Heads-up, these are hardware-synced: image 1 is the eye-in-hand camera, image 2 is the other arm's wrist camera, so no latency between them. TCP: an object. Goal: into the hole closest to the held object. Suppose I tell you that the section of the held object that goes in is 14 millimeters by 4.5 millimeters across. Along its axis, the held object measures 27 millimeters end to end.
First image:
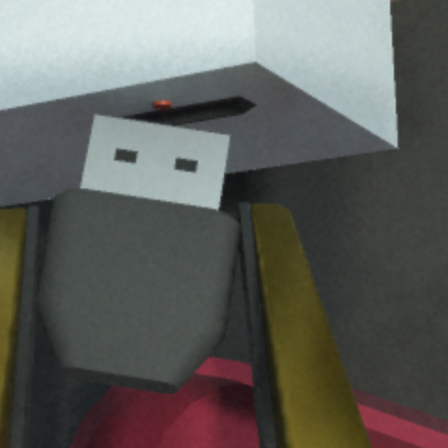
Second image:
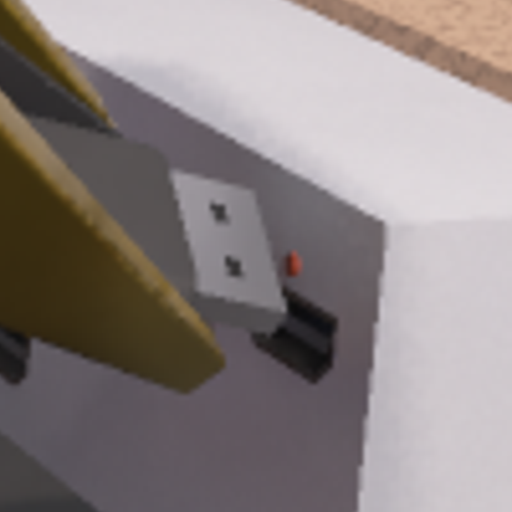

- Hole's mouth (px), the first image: [185, 114]
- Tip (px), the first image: [162, 132]
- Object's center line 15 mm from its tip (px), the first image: [138, 266]
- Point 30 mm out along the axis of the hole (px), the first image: [194, 395]
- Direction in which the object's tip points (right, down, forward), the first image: [0.17, -0.93, 0.34]
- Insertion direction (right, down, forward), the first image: [-0.02, -0.99, 0.16]
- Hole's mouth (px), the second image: [287, 327]
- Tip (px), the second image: [259, 270]
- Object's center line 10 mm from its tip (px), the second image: [151, 244]
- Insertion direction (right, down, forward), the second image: [0.91, -0.12, 0.41]
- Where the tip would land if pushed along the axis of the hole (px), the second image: [291, 268]
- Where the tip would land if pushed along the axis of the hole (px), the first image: [161, 104]
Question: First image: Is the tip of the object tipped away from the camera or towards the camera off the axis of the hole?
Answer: Away
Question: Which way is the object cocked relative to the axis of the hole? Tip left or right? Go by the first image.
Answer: Right
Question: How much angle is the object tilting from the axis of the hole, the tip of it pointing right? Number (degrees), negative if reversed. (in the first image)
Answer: 10
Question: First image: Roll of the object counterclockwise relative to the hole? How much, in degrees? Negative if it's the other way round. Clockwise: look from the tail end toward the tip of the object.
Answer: -29
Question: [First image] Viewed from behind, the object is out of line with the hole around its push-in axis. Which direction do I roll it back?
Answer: Counterclockwise
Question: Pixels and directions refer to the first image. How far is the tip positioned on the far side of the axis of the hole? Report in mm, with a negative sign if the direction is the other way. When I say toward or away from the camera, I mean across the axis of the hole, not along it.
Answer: -4.3
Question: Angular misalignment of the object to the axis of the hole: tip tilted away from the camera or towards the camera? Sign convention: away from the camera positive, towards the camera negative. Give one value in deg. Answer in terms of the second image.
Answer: 1
